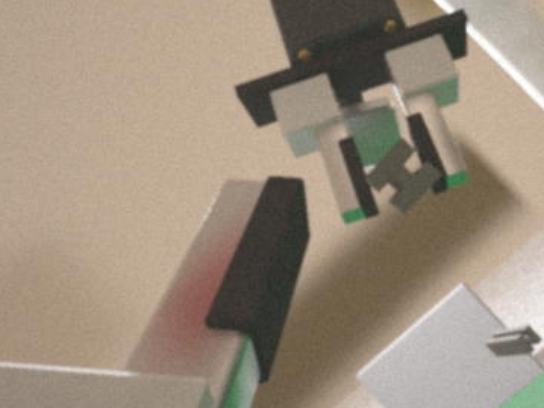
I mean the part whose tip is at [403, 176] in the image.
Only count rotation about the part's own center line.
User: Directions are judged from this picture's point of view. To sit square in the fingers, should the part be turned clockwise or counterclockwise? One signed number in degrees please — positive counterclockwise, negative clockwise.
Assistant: -28
